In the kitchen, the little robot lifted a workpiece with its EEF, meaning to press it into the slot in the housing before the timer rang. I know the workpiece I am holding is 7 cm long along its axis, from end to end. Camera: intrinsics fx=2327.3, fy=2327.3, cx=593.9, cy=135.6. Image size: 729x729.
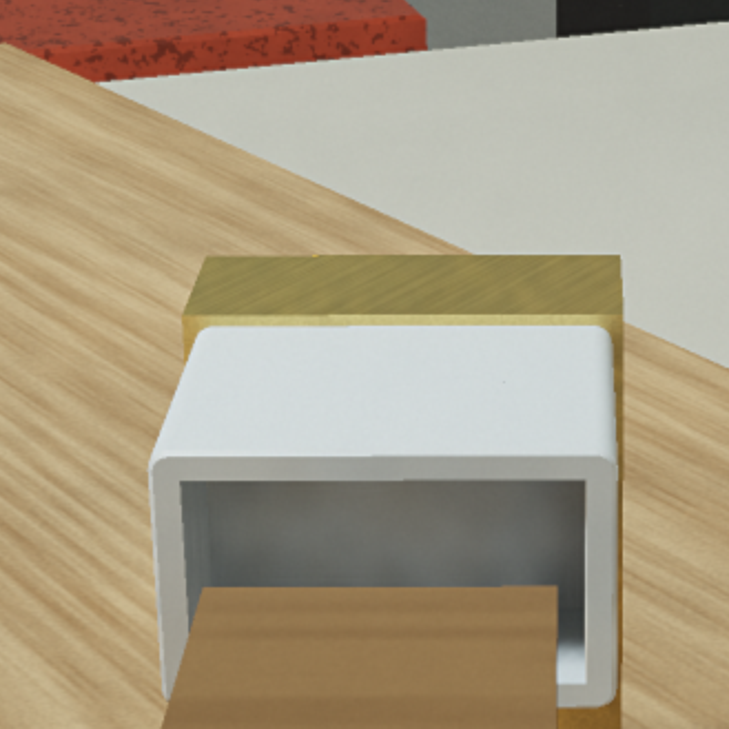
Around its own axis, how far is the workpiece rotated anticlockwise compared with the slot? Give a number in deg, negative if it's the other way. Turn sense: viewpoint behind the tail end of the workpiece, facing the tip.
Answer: 0

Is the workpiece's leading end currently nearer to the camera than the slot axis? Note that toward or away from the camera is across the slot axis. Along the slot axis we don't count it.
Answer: No

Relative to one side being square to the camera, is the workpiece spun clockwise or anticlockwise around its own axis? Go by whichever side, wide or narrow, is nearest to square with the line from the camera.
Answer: Anticlockwise

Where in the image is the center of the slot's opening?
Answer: (385, 583)

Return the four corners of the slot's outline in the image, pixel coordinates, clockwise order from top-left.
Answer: (179, 481), (585, 479), (585, 683), (192, 685)

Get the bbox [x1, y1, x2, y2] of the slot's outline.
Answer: [179, 479, 585, 685]

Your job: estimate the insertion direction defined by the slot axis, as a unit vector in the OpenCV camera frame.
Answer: [-0.01, -0.31, 0.95]

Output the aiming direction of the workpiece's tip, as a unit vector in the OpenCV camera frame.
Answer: [-0.01, -0.32, 0.95]

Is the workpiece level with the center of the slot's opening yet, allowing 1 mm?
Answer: No

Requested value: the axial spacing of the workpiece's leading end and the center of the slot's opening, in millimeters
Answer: 10 mm

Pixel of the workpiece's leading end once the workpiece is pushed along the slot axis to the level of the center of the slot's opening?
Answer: (392, 594)

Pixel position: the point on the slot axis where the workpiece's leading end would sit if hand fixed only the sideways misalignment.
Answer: (376, 648)

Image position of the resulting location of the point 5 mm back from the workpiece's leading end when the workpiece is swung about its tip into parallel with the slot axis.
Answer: (377, 696)
